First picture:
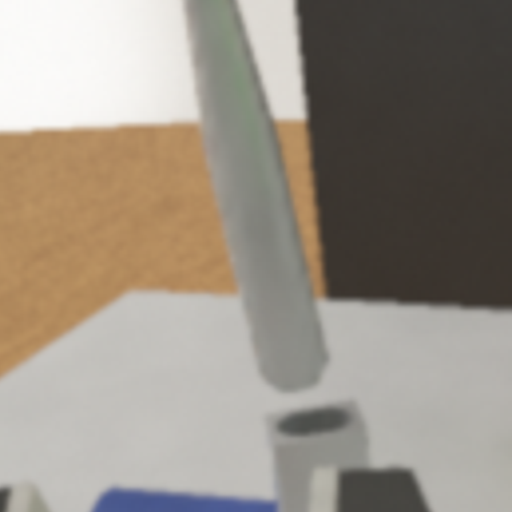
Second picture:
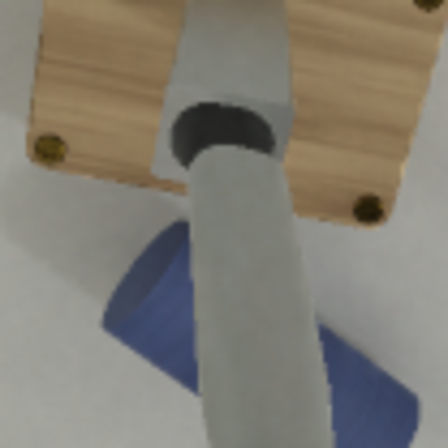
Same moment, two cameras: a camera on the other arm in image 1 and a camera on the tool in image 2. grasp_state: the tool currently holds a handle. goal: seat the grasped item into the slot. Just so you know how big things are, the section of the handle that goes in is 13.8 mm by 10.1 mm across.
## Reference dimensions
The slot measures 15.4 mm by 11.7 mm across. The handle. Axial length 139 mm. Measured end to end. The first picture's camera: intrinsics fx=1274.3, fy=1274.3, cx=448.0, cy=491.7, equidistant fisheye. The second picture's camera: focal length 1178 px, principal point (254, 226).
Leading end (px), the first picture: (298, 386)
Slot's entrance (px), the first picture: (314, 421)
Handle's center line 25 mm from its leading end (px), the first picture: (269, 263)
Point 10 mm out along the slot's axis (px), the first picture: (308, 375)
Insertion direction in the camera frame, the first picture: [0.07, 0.87, 0.48]
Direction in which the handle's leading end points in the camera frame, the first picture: [0.18, 0.89, 0.43]
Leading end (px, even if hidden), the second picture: (235, 166)
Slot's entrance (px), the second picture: (222, 142)
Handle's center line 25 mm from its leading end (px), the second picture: (248, 264)
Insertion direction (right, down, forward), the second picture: [0.01, -0.44, 0.90]
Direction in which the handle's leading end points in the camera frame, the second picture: [-0.07, -0.52, 0.85]
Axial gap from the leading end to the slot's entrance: 8.0 mm
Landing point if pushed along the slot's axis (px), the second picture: (236, 145)
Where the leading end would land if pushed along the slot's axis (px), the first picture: (303, 423)
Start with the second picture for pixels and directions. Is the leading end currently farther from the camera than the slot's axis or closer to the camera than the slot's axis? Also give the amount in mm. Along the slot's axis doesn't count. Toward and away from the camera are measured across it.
0.3 mm farther
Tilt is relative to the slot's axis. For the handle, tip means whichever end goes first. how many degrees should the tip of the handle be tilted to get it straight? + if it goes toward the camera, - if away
-5°
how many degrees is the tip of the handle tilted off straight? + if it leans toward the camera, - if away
+5°
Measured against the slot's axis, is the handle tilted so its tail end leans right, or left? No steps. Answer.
Right
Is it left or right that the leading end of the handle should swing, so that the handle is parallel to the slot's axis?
Right
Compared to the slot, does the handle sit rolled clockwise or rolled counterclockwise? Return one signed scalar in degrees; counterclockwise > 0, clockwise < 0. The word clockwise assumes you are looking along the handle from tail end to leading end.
-8
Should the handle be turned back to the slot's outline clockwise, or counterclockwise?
counterclockwise
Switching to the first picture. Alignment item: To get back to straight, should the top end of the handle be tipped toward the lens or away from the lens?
The top end should be tipped 4° toward the lens.
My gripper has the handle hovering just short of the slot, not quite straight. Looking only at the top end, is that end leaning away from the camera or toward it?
Away from the camera.
